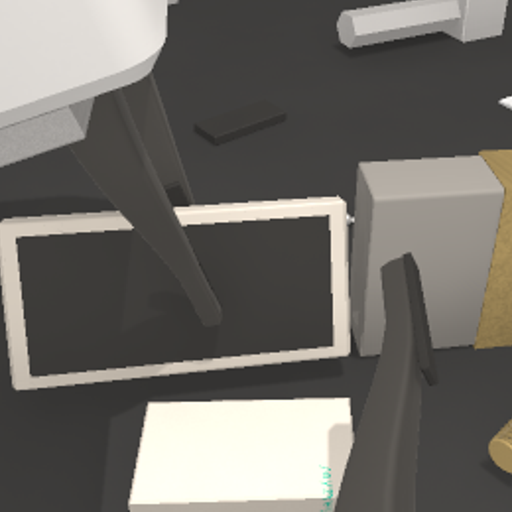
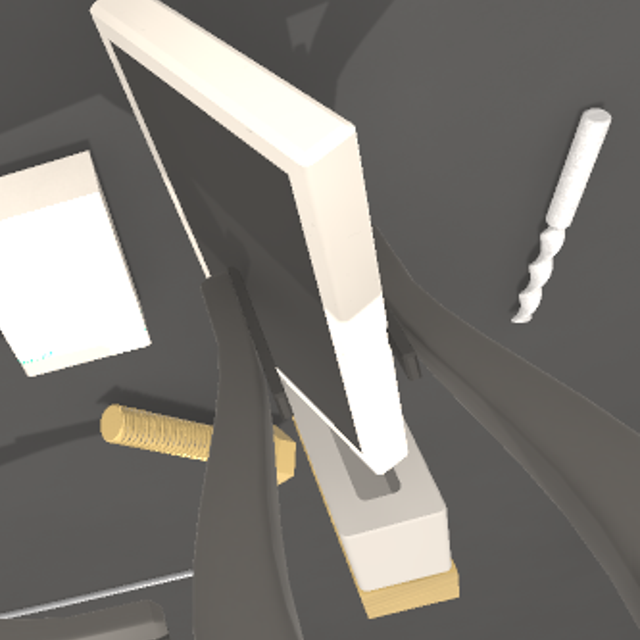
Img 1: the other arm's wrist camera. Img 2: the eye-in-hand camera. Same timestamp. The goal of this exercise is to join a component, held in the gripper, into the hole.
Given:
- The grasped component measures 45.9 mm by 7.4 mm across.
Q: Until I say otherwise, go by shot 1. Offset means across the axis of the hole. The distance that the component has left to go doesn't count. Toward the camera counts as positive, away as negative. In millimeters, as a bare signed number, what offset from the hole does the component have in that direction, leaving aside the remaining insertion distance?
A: 3.0

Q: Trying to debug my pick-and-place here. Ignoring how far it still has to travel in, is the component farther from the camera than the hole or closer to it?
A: Closer
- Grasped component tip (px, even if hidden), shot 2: (308, 381)

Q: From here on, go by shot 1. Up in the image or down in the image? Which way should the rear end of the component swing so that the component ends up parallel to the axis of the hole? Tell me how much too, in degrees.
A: 0°
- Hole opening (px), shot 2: (334, 387)
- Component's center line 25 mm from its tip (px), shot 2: (288, 320)
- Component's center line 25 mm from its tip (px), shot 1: (259, 283)
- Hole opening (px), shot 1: (359, 262)
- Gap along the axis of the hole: 4.6 mm

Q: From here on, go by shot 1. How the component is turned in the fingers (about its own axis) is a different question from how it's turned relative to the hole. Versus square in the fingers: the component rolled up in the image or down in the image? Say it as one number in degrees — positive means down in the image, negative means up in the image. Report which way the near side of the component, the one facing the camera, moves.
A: -22

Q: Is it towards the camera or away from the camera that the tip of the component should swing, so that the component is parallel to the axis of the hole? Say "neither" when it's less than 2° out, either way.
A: neither
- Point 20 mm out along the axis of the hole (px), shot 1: (291, 268)
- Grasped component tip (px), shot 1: (346, 276)
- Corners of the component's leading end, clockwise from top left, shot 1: (342, 199), (346, 203), (350, 351), (346, 344)
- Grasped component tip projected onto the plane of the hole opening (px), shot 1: (362, 274)

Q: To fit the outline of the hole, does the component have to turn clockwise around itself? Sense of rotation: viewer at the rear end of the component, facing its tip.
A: Yes

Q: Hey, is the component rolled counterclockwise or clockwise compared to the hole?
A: Counterclockwise
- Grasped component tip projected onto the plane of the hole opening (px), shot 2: (311, 391)
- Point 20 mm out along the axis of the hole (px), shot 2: (321, 341)
